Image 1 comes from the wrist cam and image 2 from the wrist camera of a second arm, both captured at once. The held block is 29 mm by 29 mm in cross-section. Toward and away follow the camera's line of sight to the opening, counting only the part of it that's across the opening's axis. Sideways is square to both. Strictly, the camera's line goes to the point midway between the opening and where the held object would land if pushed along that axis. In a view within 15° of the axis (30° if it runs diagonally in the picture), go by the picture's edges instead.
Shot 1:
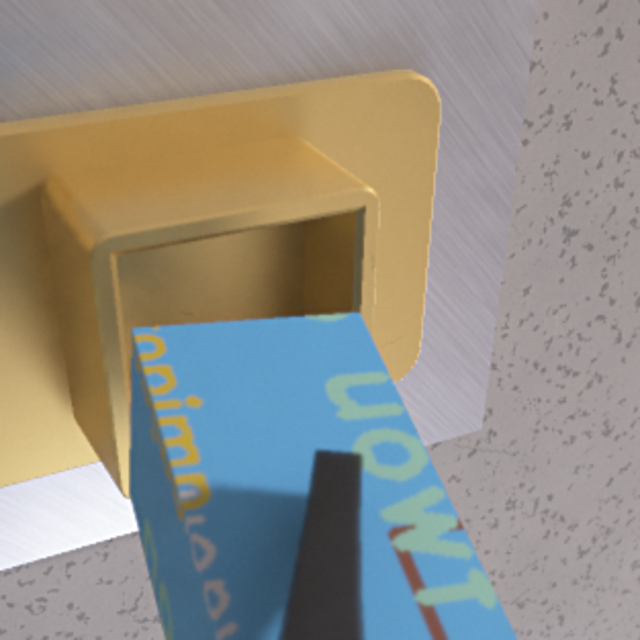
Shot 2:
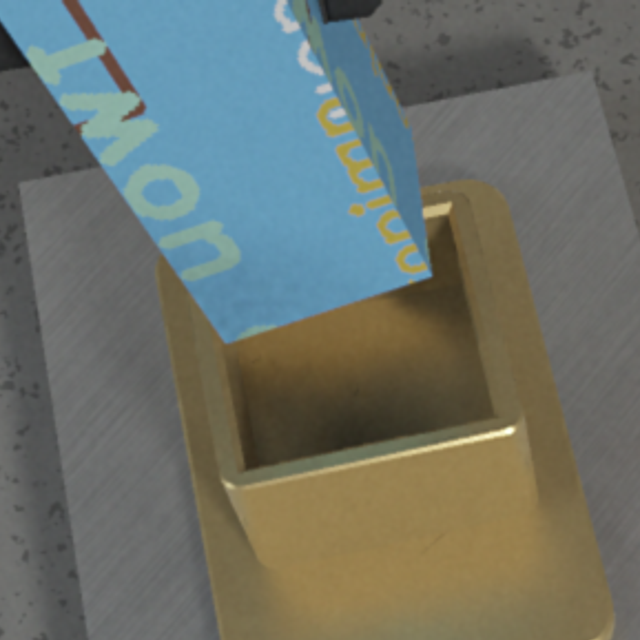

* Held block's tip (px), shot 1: [238, 405]
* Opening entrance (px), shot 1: [247, 351]
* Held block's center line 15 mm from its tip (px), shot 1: [267, 487]
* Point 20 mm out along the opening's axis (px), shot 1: [311, 420]
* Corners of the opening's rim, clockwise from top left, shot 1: [118, 259], [359, 213], [350, 424], [142, 481]
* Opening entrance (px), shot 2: [348, 333]
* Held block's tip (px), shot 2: [321, 234]
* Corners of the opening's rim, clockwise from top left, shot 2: [203, 257], [447, 208], [497, 411], [243, 465]
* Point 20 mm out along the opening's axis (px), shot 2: [319, 239]
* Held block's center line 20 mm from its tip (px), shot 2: [252, 117]
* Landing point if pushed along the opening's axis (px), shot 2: [339, 293]
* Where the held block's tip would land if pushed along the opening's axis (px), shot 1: [202, 362]

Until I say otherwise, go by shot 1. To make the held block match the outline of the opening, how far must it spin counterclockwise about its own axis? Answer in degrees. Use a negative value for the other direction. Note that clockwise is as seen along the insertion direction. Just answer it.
3

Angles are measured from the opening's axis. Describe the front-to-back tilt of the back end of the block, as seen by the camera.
Leaning away from the camera

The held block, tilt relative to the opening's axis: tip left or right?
Right

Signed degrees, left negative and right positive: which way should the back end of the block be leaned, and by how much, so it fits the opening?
+15°

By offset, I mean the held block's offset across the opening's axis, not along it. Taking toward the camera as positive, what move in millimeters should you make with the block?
-3.8 mm

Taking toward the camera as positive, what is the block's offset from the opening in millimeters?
3.8 mm
